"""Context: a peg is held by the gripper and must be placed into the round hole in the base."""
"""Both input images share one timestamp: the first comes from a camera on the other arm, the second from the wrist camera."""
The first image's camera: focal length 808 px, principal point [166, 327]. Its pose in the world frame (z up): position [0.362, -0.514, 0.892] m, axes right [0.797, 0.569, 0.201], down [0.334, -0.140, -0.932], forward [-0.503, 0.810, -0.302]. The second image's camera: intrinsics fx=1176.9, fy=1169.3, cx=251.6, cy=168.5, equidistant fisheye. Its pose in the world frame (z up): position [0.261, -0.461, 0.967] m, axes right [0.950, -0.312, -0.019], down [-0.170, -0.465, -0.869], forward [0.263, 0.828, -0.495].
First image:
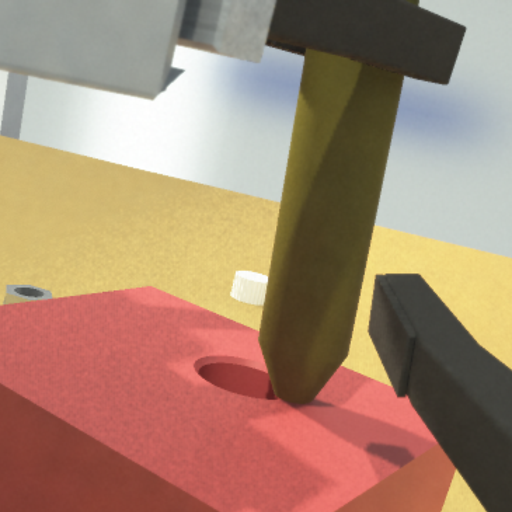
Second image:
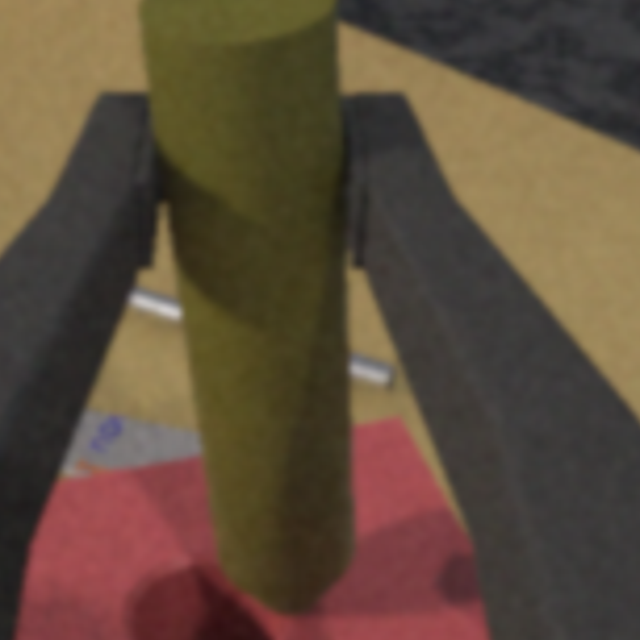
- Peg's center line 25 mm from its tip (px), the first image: [313, 287]
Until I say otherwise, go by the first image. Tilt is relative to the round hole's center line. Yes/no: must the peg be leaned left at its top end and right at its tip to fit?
no
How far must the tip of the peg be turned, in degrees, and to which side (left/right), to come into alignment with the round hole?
4.6 degrees, left
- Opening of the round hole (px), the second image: [206, 613]
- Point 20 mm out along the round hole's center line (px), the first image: [267, 294]
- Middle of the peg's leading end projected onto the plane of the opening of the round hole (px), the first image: [293, 398]
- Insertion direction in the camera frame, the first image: [-0.20, 0.93, 0.30]
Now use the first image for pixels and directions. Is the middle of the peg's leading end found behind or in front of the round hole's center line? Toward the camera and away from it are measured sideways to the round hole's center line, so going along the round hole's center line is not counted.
In front
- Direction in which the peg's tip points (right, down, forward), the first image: [-0.12, 0.95, 0.29]
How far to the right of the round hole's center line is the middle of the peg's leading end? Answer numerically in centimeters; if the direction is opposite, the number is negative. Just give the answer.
1.13
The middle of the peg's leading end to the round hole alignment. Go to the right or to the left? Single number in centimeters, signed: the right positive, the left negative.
-1.13
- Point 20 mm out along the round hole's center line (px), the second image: [199, 522]
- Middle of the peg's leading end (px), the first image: [293, 396]
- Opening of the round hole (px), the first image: [246, 376]
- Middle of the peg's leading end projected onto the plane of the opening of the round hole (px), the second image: [290, 595]
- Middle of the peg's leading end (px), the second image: [290, 593]
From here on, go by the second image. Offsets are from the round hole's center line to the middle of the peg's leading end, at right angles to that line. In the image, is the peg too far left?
No
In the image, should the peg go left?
Yes
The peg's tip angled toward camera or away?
away
